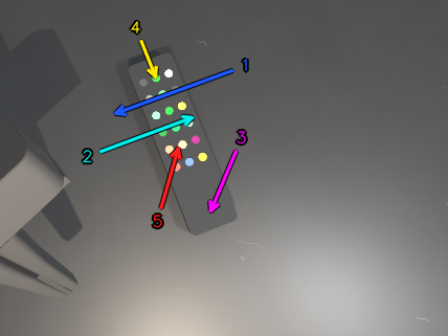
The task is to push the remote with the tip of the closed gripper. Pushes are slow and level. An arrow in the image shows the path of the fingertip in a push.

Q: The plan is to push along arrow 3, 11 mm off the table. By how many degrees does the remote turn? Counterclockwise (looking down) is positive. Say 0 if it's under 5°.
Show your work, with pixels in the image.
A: The push goes from [235, 151] to [210, 210].
In the image, it goes mostly down.
The center of mass is at [180, 142].
The push's line passes right of the center of mass.
Pushing down, right of the center of mass, turns it clockwise.
Answer: -18
